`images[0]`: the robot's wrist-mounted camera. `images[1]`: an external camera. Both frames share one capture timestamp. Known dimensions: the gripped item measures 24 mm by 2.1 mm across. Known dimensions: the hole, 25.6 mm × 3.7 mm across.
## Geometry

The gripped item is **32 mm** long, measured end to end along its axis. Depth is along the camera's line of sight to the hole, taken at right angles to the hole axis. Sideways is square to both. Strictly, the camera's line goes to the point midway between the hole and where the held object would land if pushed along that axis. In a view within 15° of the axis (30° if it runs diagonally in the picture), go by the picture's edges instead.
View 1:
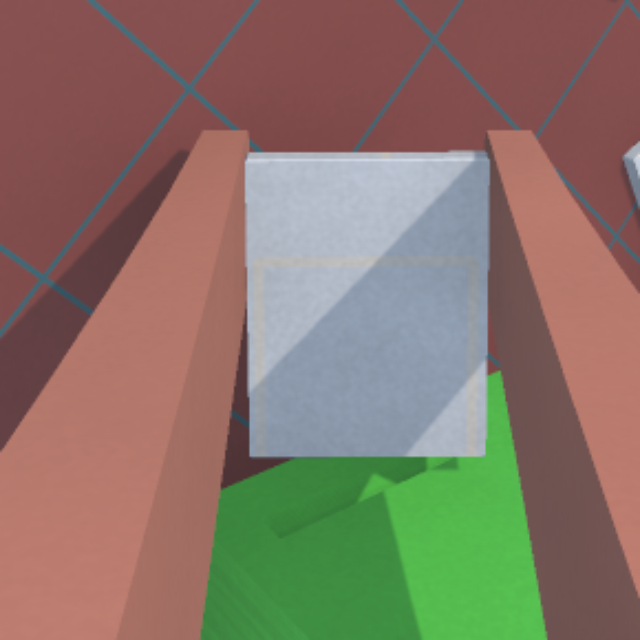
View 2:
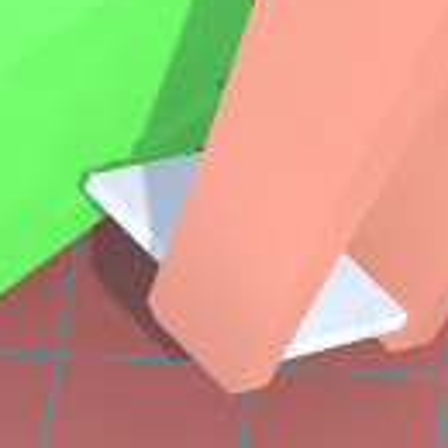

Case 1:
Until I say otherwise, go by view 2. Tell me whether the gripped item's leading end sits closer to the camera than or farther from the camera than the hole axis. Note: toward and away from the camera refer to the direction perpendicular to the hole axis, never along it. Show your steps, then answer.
View 2: leading end at (159, 165), hole at (141, 148)
View 1: leading end at (367, 452), hole at (375, 480)
Let g be the gap along the axis, d the offset away from view 2's camera, and s the offset downward in view 2
s ≈ -0.1 mm
In view 2 it looks 2.9 mm out along the axis: 0.88 g + 0.48 d = 2.9
In view 1 it looks -0.8 mm across the axis (right is positive): -0.82 d + 0.57 s = -0.8
Solving: g = 2.8 mm, d = 0.9 mm
Final answer: farther
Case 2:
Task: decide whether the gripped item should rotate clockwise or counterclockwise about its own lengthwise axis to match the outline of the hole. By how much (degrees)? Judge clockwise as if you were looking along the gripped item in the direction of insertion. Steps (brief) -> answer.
Across its leading end, its midline runs from (156, 172) to (162, 158)
Matched to the hole, that would run from (160, 170) to (158, 160)
So it's rolled about 36° clockwise
Final answer: counterclockwise, 36 degrees
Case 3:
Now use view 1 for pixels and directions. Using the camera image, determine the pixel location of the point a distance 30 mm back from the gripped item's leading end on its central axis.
(367, 174)
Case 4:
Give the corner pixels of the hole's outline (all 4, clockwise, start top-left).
(259, 518), (459, 429), (481, 445), (280, 538)
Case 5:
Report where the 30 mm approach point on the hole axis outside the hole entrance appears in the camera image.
(374, 203)
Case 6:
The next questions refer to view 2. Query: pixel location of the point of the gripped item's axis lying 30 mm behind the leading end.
(326, 329)
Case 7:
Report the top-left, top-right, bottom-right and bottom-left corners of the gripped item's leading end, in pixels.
(90, 173), (232, 143), (225, 157), (83, 187)
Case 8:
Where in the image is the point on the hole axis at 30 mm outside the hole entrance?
(306, 311)
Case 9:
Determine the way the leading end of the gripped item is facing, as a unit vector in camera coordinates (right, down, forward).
[-0.66, -0.62, 0.43]
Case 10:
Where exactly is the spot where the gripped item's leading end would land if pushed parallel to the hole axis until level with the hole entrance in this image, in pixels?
(144, 150)
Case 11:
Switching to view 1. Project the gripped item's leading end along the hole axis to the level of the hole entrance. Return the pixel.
(367, 477)
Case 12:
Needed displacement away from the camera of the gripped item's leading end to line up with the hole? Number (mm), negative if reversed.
-0.4
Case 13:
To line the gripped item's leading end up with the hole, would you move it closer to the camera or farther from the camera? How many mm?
closer, 0.4 mm
